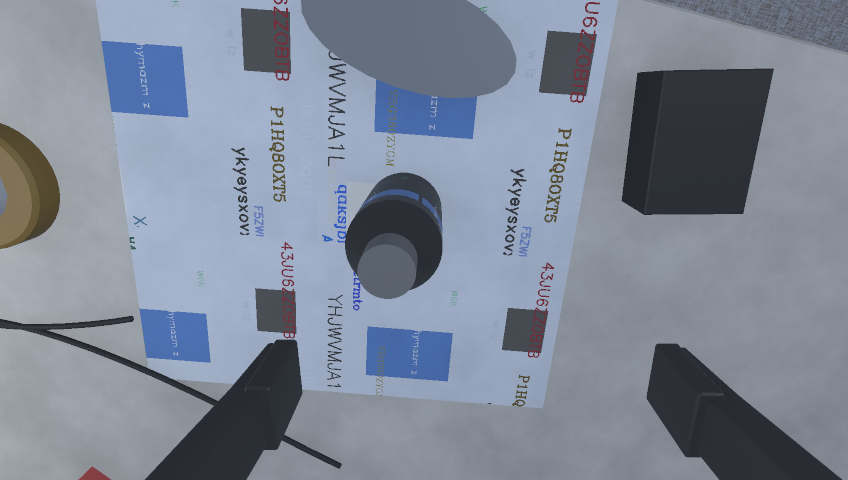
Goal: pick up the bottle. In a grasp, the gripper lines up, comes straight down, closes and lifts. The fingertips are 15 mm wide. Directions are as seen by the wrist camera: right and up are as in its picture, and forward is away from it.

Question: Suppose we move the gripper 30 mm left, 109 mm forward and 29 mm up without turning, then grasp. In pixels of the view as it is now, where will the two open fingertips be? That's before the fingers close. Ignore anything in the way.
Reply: [298, 253] and [486, 254]

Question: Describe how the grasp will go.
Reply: It's held firmly, and lifts cleanly.

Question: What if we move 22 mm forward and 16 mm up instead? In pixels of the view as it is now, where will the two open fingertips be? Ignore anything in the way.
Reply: [318, 301] and [616, 303]

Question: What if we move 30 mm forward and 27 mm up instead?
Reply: [323, 266] and [607, 267]
